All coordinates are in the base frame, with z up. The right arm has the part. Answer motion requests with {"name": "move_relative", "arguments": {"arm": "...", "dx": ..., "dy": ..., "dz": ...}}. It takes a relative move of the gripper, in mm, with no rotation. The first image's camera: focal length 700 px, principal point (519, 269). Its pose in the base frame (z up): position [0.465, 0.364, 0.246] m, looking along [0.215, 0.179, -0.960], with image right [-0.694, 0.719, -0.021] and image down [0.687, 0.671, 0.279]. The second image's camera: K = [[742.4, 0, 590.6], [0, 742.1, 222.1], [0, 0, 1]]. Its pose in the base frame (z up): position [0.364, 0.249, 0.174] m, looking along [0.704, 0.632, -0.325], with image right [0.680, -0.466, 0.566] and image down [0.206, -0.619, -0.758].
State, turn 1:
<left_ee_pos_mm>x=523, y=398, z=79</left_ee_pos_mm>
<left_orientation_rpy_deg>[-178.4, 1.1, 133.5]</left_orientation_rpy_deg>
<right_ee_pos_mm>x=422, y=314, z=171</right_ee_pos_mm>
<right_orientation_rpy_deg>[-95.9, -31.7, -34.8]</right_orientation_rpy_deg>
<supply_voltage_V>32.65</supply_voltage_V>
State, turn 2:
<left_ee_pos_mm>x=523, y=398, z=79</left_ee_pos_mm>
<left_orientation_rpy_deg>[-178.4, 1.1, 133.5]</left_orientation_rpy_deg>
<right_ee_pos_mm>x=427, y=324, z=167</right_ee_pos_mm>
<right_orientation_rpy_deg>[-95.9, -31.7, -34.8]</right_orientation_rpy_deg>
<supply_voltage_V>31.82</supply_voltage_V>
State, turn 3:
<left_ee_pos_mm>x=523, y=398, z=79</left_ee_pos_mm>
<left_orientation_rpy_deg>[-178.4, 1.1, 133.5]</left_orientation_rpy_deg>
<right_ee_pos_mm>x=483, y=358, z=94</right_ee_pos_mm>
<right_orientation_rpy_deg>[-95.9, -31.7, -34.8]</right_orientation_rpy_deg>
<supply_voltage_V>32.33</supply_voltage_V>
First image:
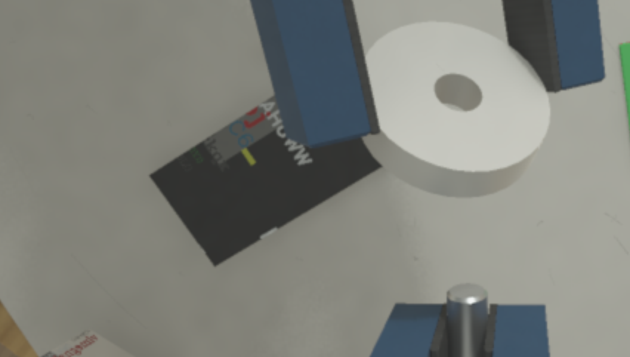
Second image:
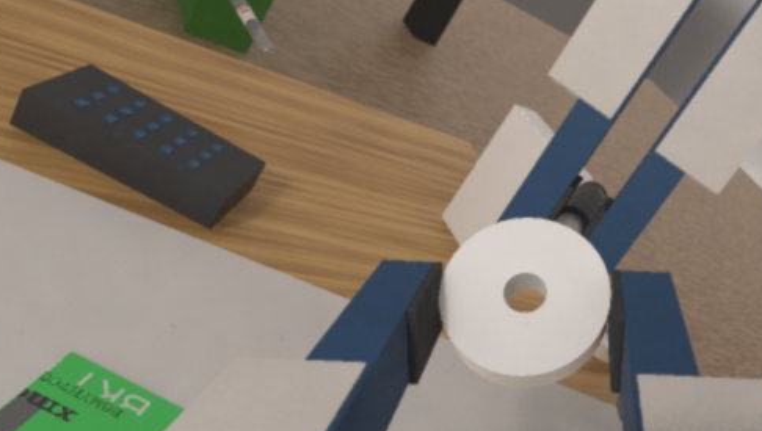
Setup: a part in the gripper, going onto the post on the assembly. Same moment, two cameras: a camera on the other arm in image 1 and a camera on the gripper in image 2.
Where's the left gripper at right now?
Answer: x=523, y=398, z=79
